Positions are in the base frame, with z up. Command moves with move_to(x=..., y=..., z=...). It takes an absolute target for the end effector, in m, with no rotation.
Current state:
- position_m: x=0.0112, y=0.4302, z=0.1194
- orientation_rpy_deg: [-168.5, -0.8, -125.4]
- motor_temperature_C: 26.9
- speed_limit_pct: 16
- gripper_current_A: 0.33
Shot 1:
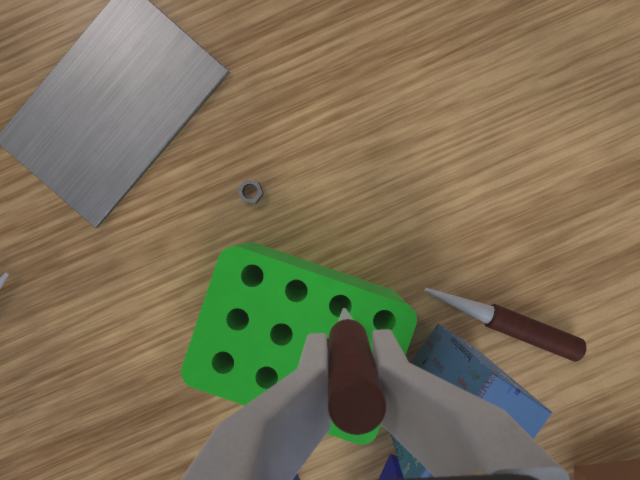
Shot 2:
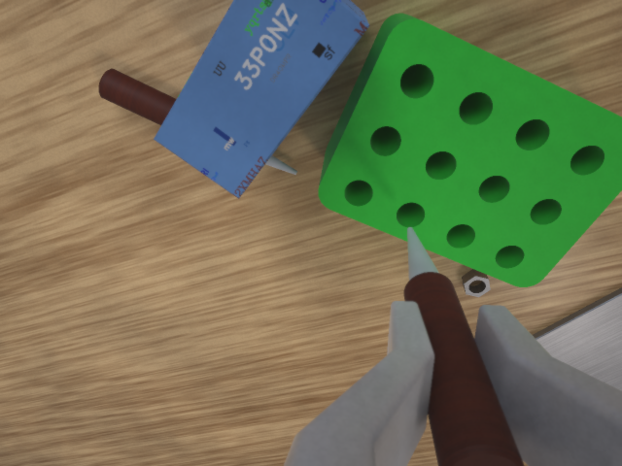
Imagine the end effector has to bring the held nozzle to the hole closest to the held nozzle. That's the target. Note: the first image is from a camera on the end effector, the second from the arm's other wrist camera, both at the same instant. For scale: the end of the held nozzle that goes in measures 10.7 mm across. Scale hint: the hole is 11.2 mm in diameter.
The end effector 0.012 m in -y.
move_to(x=0.0112, y=0.4182, z=0.1194)
